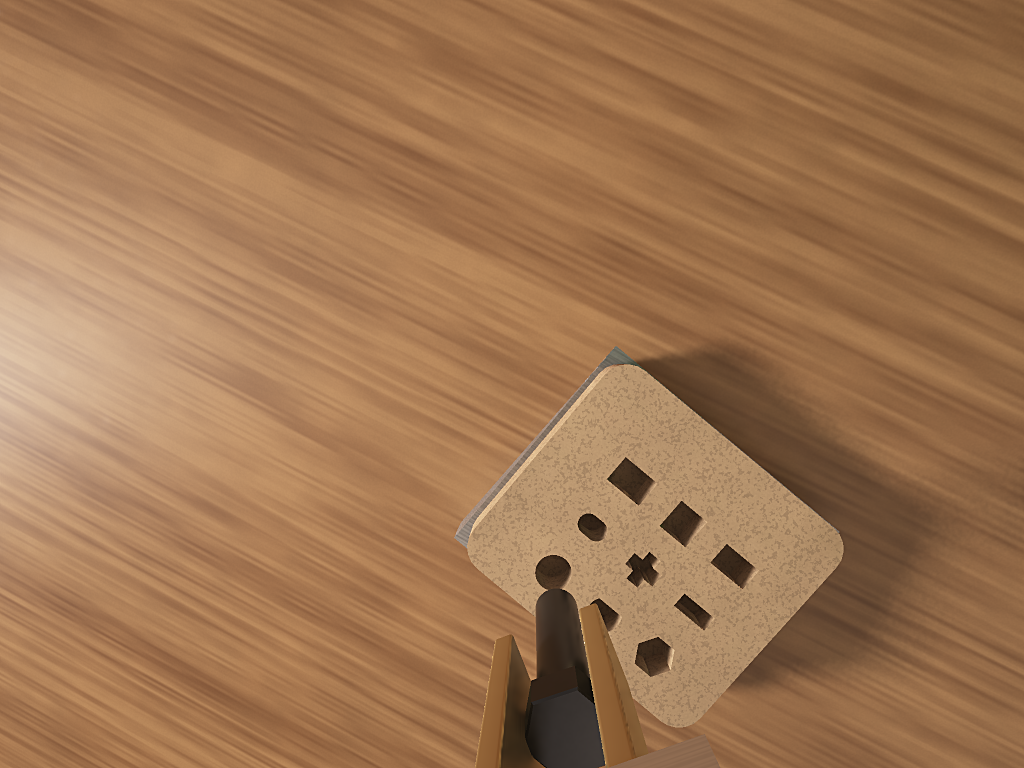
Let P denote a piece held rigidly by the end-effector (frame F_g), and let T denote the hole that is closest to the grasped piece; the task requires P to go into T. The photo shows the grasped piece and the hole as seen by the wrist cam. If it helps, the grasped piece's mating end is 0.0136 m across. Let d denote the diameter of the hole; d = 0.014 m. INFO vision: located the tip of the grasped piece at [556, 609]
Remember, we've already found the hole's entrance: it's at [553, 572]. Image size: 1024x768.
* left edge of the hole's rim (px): [535, 574]
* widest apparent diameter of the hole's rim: 37 px
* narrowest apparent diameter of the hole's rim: 36 px
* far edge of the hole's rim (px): [555, 590]
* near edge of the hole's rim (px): [551, 555]
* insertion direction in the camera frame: [0.04, -0.05, 1.00]
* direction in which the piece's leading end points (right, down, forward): [0.04, -0.05, 1.00]
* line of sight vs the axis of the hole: 21°
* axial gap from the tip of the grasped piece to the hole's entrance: 34.4 mm
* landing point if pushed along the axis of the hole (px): [552, 570]
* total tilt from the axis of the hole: 0°
